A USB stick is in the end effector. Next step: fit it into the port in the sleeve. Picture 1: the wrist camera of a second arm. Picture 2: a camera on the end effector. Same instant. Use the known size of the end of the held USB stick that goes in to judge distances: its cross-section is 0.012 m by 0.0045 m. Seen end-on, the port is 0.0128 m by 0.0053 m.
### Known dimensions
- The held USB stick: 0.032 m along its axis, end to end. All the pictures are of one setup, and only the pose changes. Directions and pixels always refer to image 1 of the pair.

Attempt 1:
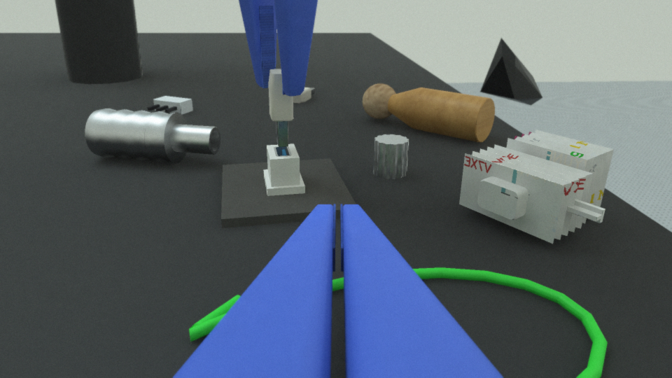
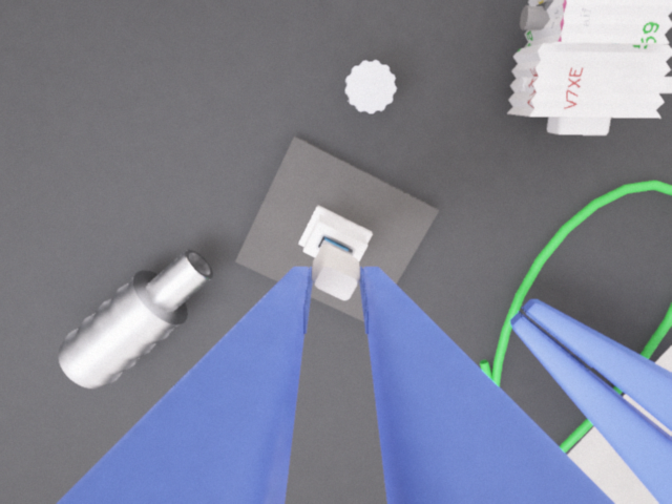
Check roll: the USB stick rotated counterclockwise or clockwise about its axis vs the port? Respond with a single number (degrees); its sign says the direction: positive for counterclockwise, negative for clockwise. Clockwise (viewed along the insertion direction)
0

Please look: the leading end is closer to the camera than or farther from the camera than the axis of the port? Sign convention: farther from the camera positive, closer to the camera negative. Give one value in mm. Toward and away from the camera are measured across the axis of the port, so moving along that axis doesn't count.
-0.2

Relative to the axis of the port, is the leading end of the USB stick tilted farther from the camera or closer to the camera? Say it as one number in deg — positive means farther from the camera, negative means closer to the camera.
0
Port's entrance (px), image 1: (282, 151)
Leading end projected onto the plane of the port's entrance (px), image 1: (282, 151)
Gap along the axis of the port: 4.0 mm

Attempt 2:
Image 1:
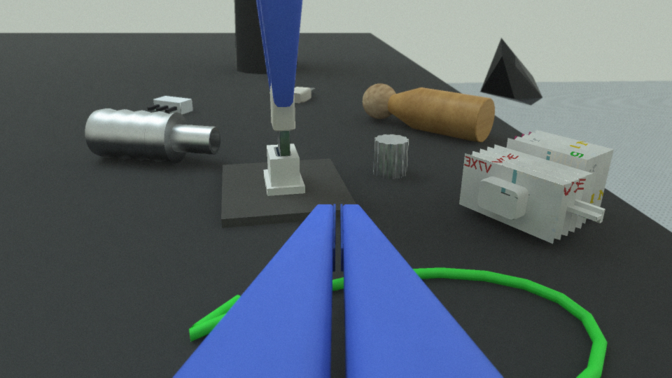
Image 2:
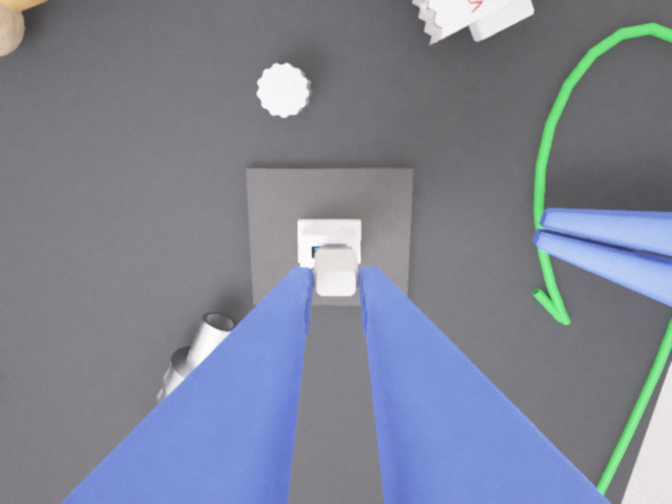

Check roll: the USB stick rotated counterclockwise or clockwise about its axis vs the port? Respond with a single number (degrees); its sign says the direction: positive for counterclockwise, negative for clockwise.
0

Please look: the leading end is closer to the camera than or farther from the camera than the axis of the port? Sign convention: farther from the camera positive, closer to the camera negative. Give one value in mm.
-2.8

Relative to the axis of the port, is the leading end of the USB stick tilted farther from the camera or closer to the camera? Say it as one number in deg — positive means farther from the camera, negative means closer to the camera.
1
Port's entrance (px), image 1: (282, 151)
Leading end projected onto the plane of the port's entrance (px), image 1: (284, 153)
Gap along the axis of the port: 0.6 mm

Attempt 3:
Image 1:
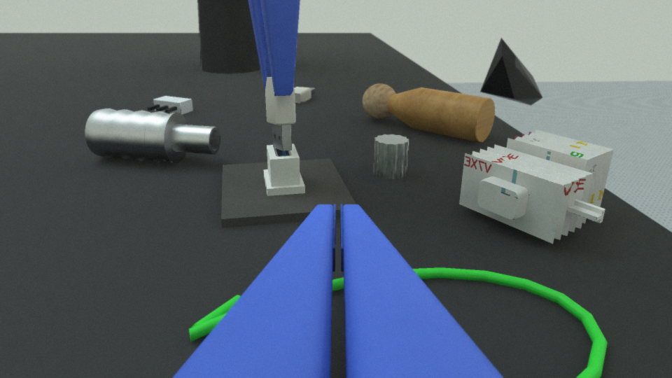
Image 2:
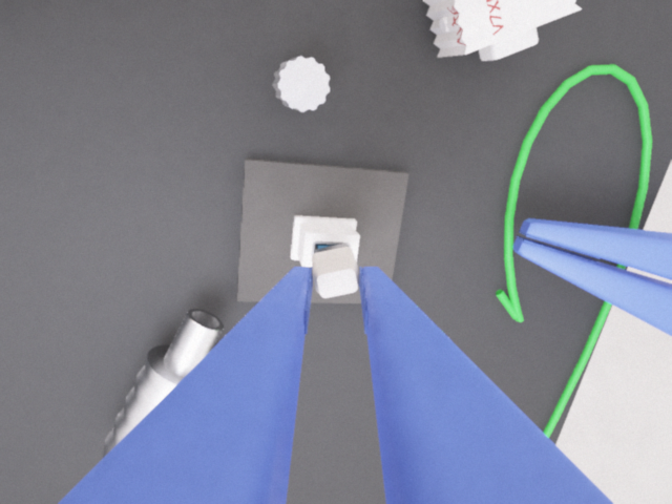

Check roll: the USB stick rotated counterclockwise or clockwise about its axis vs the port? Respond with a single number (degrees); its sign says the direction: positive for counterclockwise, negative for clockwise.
17

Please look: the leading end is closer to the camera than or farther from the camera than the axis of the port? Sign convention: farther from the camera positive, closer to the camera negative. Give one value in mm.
0.0

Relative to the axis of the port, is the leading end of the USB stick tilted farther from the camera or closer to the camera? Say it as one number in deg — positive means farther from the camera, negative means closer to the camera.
-9
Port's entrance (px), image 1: (282, 151)
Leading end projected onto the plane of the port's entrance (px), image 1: (282, 151)
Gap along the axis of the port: 1.1 mm

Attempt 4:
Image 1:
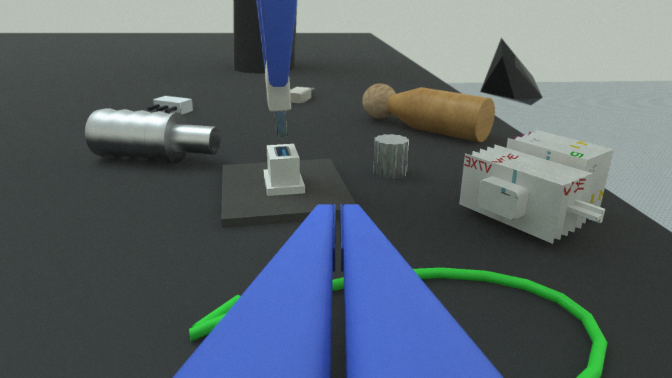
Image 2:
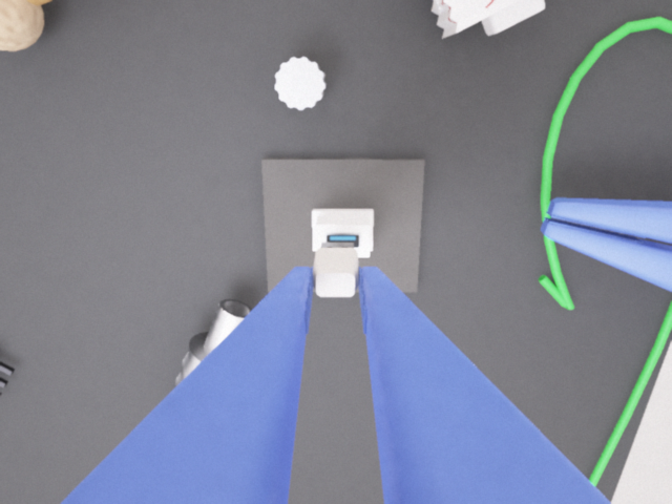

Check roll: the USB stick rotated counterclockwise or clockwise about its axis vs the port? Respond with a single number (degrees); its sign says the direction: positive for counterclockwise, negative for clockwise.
0

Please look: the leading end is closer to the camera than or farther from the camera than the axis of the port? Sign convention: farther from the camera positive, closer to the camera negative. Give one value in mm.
2.0

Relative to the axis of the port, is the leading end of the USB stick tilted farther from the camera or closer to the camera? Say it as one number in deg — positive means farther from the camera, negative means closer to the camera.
-1
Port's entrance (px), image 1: (282, 151)
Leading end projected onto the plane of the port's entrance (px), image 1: (282, 149)
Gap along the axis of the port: 7.8 mm

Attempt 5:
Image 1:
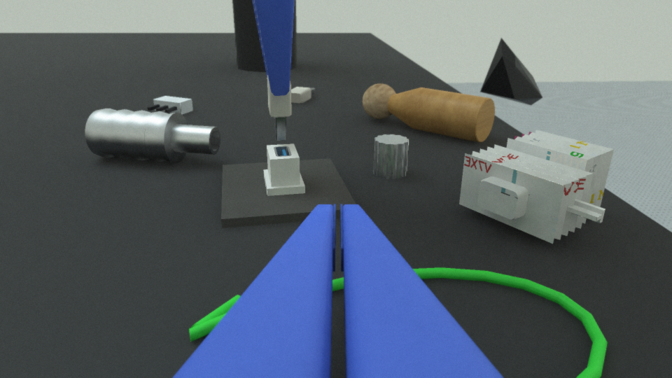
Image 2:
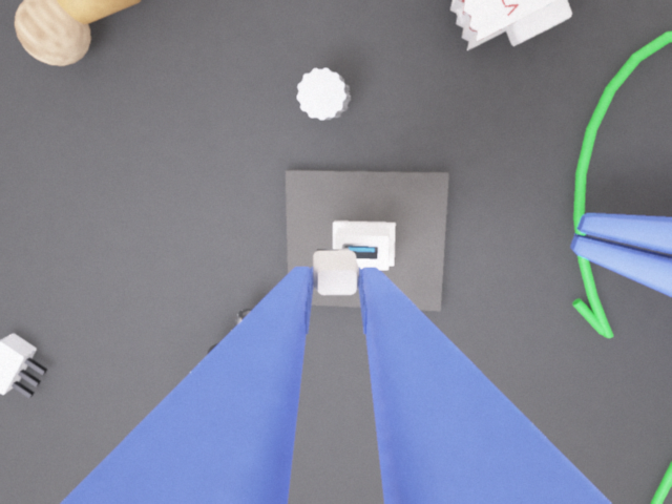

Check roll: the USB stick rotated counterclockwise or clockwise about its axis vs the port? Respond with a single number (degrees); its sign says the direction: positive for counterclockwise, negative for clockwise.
0

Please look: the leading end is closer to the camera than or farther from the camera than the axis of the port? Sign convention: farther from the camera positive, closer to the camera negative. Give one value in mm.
10.1

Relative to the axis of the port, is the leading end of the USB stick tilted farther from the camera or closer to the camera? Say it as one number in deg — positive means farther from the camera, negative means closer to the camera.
10
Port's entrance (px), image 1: (282, 151)
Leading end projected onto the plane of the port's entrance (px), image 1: (280, 144)
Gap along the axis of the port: 5.0 mm

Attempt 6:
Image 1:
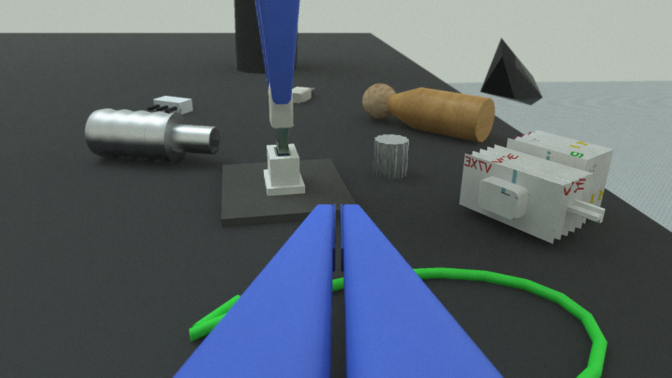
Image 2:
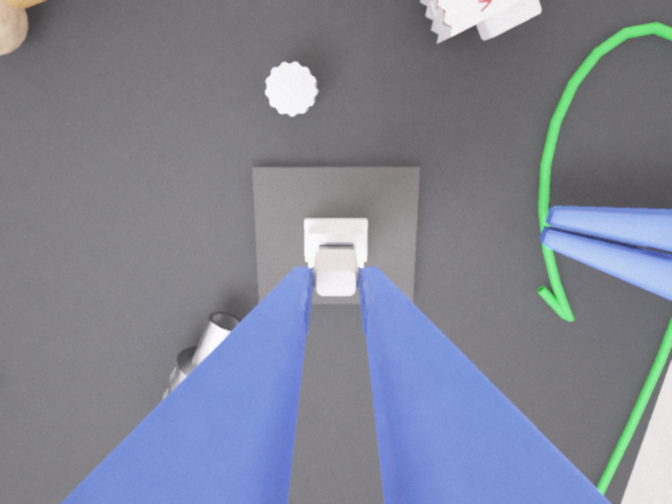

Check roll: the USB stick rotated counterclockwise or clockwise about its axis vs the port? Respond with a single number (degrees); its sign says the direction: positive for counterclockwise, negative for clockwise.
0

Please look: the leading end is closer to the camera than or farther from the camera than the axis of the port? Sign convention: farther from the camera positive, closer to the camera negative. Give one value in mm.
0.0

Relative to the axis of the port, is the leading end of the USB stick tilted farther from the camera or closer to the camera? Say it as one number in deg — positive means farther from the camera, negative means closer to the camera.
0
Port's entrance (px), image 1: (282, 151)
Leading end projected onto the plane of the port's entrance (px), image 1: (282, 151)
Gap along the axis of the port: 0.8 mm
